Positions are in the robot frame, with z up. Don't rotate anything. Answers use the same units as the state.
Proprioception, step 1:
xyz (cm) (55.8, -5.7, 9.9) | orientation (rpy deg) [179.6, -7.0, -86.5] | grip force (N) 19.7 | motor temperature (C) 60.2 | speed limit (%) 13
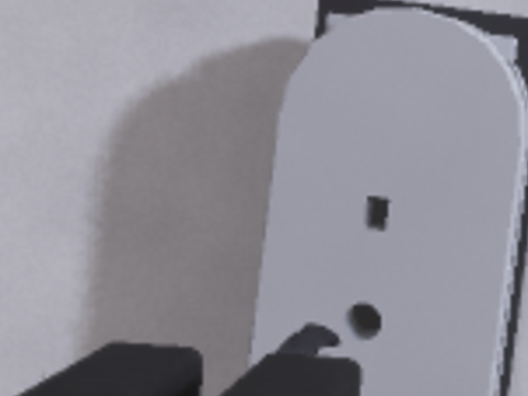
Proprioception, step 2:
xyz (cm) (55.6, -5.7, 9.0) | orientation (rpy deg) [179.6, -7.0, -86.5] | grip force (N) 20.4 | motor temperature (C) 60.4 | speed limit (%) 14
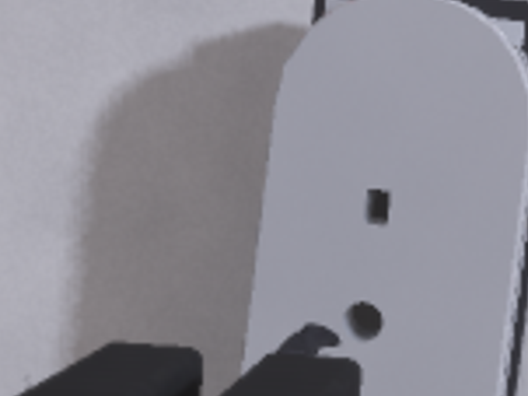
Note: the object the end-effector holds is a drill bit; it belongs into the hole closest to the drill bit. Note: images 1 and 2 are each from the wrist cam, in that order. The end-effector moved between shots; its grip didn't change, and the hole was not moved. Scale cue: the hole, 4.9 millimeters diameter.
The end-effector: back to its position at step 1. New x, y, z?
(55.8, -5.7, 9.9)
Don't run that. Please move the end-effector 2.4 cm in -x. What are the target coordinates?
(53.2, -5.7, 9.0)
